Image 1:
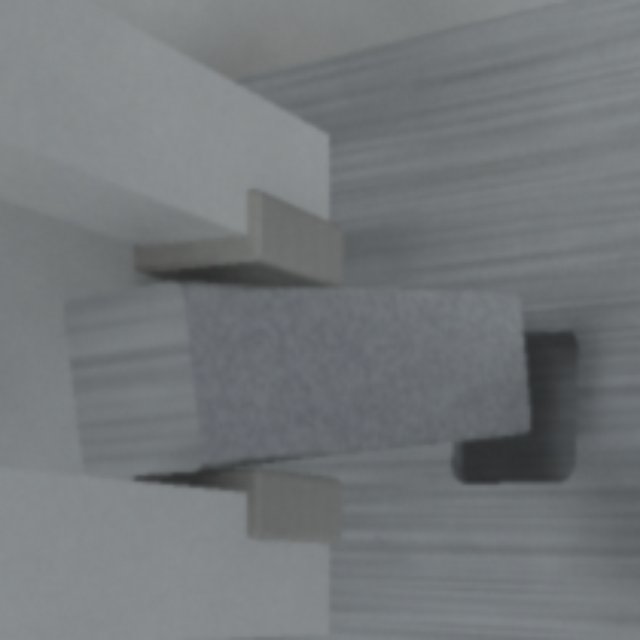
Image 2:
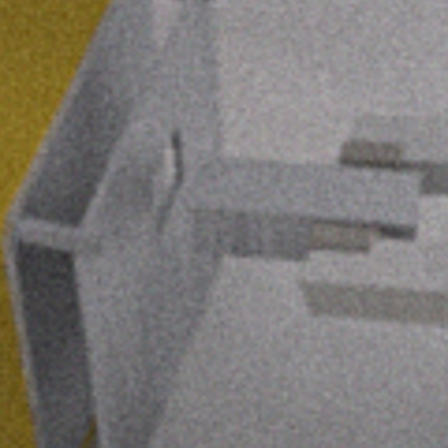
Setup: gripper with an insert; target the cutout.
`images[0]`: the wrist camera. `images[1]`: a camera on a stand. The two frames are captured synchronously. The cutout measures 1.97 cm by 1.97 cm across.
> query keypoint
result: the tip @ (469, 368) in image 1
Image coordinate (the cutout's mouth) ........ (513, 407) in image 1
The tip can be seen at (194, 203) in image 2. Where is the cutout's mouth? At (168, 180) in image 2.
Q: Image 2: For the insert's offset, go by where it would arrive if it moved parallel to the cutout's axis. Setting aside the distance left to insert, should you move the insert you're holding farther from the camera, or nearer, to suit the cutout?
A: Farther
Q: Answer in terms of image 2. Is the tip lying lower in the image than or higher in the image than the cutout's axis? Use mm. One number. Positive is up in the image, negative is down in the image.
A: -4.0
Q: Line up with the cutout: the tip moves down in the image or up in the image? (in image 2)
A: up
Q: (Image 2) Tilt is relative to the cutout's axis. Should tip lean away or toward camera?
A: away
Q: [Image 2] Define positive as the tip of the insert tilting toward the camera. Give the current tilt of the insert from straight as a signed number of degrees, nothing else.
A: 6
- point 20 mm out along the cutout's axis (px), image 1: (415, 389)
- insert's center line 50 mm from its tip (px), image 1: (151, 382)
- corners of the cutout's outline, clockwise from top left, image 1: (454, 336), (578, 326), (575, 482), (451, 484)
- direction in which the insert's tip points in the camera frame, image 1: [0.55, -0.15, 0.82]
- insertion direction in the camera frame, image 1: [0.54, 0.00, 0.84]
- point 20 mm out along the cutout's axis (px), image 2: (249, 196)
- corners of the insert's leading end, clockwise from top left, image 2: (198, 151), (201, 198), (190, 255), (187, 208)
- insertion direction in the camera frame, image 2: [-0.97, -0.18, 0.15]
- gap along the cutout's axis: 7.7 mm
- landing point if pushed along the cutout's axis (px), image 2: (163, 197)
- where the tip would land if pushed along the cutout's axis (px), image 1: (505, 376)
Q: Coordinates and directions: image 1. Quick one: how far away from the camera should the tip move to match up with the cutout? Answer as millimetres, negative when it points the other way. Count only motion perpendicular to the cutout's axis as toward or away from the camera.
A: -2.1
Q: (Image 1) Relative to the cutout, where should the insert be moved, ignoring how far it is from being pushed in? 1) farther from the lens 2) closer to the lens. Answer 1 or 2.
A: 2
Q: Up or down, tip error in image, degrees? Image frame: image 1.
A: Up 9°
